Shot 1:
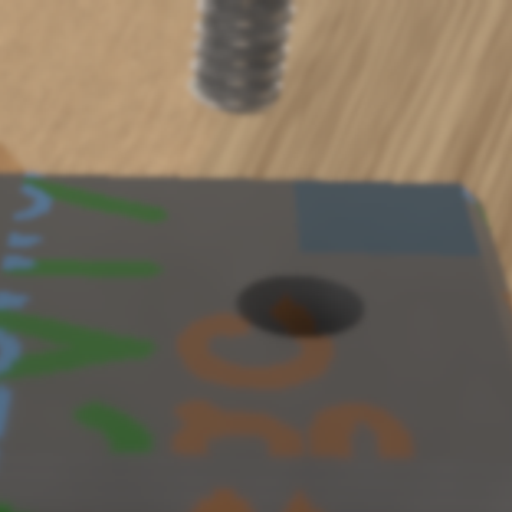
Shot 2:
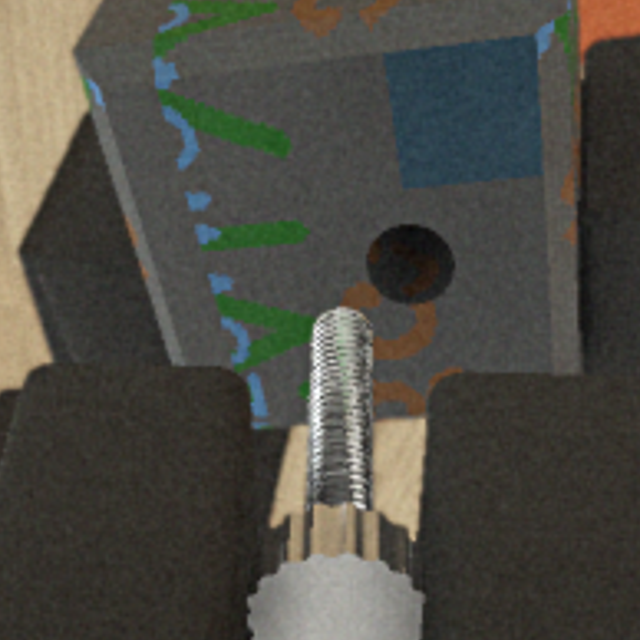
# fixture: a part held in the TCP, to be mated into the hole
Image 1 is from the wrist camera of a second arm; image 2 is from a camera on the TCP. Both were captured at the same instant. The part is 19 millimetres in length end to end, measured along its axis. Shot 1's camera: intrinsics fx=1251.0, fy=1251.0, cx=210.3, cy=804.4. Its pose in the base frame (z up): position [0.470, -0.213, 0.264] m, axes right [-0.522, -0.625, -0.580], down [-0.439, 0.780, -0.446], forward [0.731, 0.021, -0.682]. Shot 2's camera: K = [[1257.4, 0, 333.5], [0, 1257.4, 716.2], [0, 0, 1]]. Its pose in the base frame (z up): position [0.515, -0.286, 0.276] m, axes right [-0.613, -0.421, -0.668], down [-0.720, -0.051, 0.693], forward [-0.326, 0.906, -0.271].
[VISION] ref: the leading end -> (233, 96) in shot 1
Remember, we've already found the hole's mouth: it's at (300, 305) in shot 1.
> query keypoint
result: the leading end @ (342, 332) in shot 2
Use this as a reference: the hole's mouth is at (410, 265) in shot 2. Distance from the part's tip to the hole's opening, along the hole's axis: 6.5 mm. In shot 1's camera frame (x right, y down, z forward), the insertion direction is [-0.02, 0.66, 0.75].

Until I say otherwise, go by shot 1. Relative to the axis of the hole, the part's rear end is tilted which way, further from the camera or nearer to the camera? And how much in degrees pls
nearer, 1 degree

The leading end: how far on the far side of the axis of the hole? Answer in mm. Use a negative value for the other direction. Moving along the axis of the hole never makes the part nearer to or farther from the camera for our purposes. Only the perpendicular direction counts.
1

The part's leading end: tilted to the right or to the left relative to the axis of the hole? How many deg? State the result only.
left, 7 degrees

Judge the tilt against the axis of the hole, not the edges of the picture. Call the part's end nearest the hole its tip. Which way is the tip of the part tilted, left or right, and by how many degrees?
Left, 7 degrees

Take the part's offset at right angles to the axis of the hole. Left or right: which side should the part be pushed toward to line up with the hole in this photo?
right

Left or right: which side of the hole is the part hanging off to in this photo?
left
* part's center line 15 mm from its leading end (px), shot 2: (338, 547)
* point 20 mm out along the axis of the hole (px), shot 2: (362, 529)
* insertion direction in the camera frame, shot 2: [0.14, -0.77, 0.62]
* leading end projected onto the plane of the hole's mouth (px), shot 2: (359, 258)
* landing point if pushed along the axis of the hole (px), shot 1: (227, 295)
